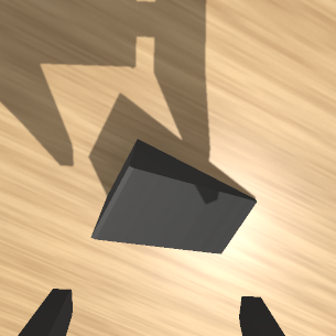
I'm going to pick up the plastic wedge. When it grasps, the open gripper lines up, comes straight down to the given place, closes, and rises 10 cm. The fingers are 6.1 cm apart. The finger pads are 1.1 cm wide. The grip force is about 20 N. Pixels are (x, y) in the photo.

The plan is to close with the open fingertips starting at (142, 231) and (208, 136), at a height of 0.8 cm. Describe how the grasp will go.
It's held firmly, and lifts cleanly.
